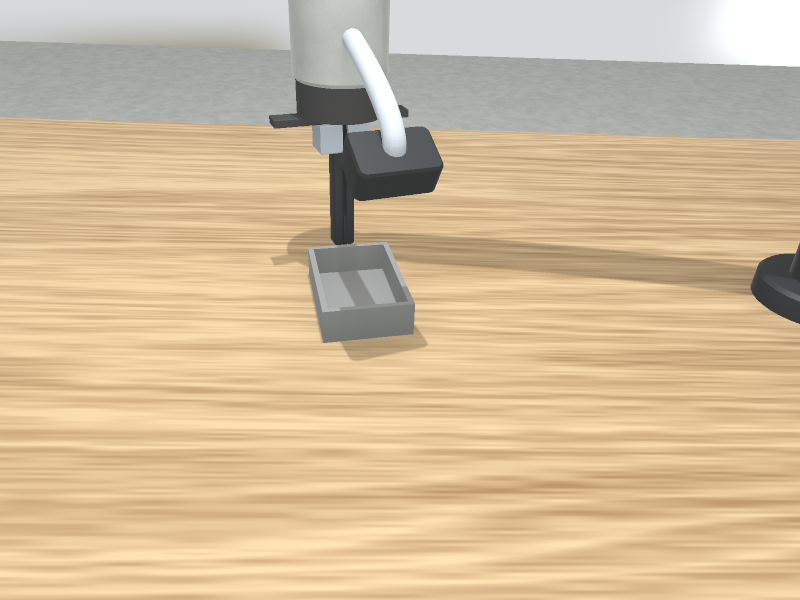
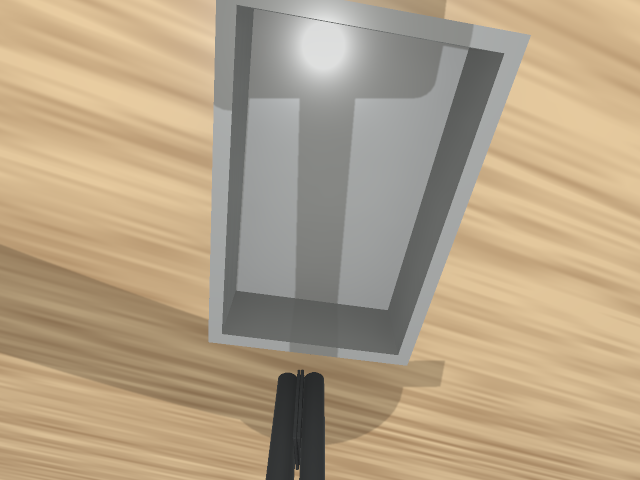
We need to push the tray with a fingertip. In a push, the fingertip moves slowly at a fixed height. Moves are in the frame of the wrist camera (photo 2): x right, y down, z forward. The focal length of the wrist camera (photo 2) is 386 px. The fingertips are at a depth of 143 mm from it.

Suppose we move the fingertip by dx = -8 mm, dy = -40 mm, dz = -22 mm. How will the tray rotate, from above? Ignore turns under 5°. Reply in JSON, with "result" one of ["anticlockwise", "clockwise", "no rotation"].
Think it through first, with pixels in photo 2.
The push goes from (301, 385) to (271, 284).
In photo 2, it goes mostly up.
The center of mass is at (334, 196). Projected to the push's height, it's at (334, 203).
The push's line passes left of the center of mass.
Pushing up, left of the center of mass, turns it clockwise.
Answer: {"result": "clockwise"}

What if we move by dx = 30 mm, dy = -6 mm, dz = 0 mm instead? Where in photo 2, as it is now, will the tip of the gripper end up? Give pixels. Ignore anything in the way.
(383, 369)
